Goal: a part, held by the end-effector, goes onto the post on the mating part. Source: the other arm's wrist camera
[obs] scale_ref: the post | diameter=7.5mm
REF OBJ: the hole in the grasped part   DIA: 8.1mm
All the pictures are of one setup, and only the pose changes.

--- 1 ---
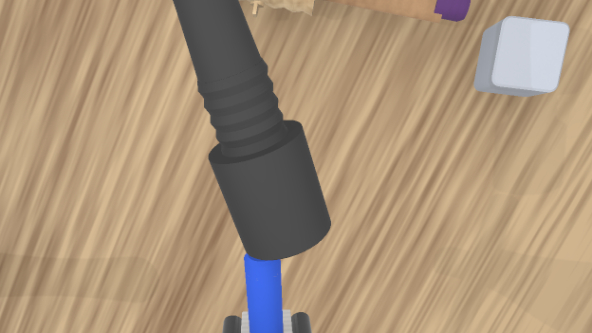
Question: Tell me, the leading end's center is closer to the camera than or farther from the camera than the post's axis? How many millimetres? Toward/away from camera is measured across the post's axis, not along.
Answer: 0.6 mm closer
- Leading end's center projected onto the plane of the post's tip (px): [288, 254]

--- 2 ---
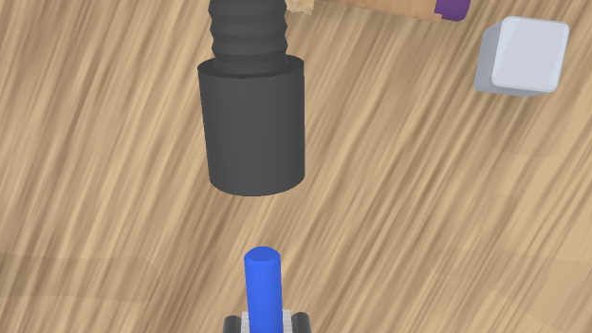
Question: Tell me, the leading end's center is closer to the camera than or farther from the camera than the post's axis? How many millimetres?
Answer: 0.0 mm
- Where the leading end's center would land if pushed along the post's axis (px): [261, 253]

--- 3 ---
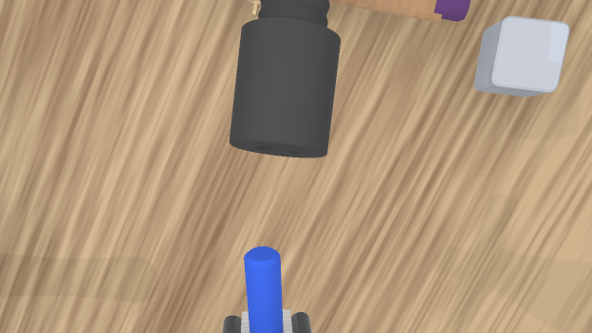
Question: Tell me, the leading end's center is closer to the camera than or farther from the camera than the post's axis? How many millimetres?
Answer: 0.5 mm closer
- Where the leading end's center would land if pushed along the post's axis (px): [281, 254]

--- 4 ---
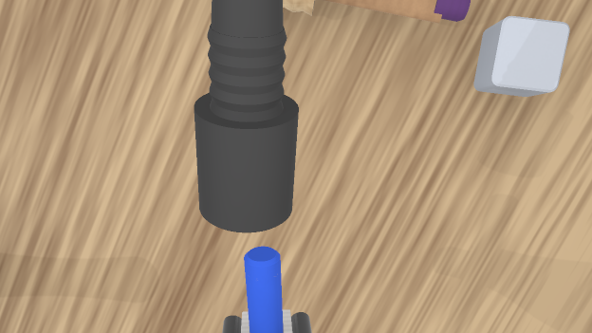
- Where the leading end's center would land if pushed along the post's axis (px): [249, 254]

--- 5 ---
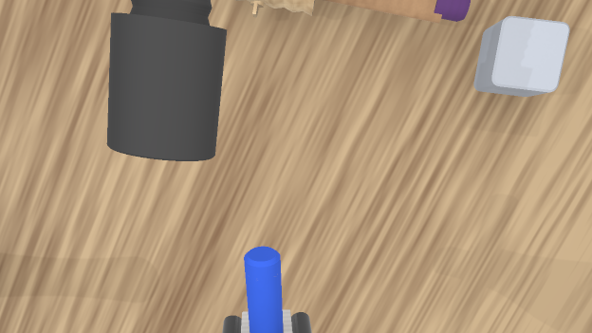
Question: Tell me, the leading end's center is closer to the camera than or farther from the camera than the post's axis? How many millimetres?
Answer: 4.8 mm closer
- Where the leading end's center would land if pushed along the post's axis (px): [181, 275]

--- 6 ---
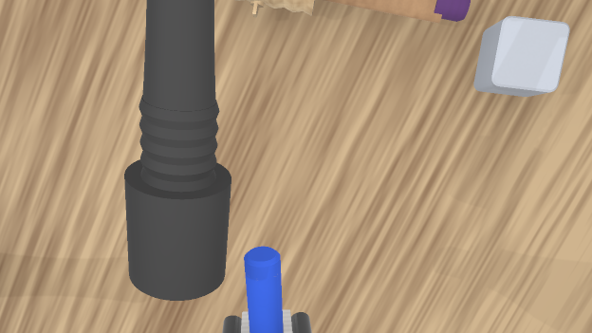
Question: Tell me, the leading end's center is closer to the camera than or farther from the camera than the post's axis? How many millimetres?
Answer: 6.2 mm closer
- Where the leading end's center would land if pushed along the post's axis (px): [178, 279]

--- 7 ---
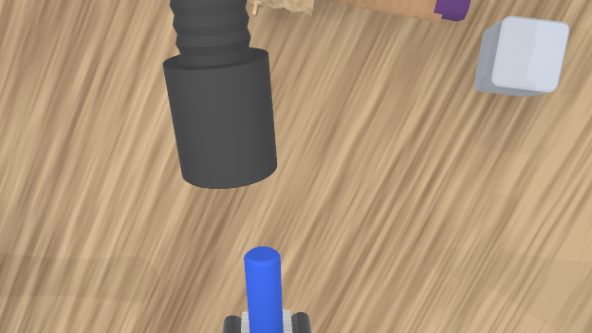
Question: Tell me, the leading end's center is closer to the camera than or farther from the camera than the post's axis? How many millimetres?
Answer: 1.3 mm farther
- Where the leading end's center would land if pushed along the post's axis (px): [237, 252]

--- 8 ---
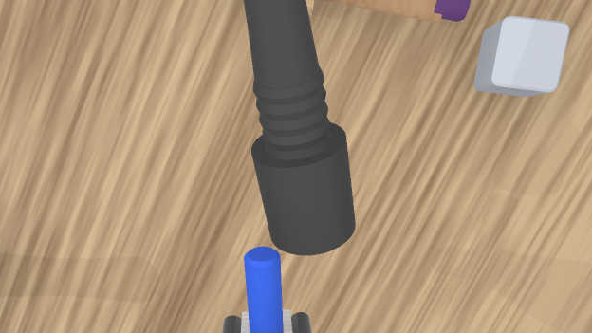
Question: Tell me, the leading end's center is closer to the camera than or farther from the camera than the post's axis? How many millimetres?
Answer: 5.4 mm farther
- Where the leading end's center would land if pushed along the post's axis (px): [312, 238]
